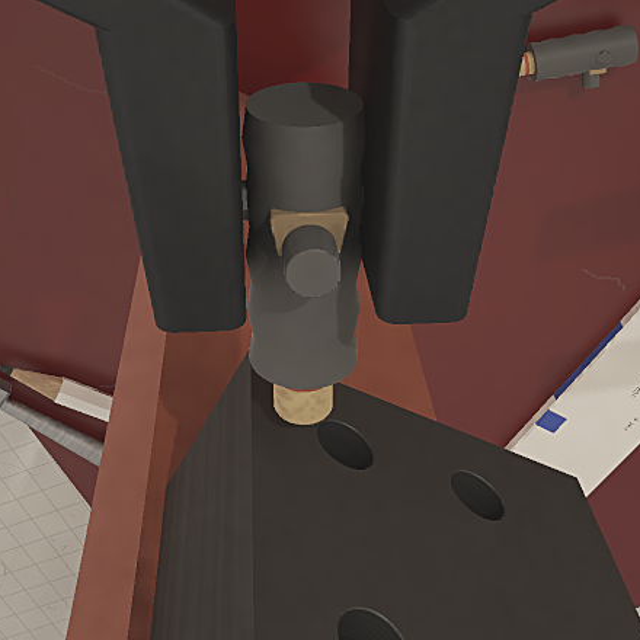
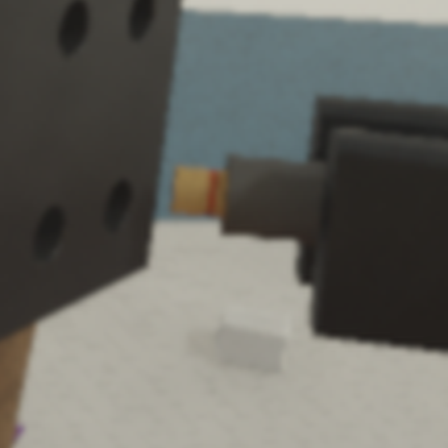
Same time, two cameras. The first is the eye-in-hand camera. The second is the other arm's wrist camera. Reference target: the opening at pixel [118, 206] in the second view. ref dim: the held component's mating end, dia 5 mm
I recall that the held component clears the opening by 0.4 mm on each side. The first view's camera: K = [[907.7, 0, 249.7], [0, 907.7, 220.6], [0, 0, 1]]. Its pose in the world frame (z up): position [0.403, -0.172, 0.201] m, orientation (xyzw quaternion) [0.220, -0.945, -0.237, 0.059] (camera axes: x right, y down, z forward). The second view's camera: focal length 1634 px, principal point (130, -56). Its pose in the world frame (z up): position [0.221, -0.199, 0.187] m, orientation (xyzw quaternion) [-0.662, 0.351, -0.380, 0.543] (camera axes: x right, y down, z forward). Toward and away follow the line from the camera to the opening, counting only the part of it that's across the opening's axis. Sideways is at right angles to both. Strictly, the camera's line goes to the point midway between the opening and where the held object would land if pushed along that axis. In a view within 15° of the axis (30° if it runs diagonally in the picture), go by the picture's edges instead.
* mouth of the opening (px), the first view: (345, 443)
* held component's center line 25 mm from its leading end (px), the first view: (304, 138)

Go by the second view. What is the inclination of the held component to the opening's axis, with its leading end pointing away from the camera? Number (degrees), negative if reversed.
-26.4
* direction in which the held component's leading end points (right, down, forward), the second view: [-0.99, -0.10, -0.01]
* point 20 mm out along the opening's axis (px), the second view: (294, 254)

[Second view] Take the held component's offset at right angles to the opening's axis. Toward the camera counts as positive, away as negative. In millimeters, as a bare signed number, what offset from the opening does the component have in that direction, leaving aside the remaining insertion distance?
-5
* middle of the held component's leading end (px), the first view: (303, 405)

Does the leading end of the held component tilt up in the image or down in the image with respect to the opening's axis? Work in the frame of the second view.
down
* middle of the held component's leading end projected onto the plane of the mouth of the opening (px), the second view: (146, 182)
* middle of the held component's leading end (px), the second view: (173, 189)
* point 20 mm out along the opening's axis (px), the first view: (466, 273)
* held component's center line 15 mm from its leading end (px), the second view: (312, 203)
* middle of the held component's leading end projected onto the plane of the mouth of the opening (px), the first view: (285, 431)

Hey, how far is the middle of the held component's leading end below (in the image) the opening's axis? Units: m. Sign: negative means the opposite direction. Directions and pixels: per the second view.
-0.003

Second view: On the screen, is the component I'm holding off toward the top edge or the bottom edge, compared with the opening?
top
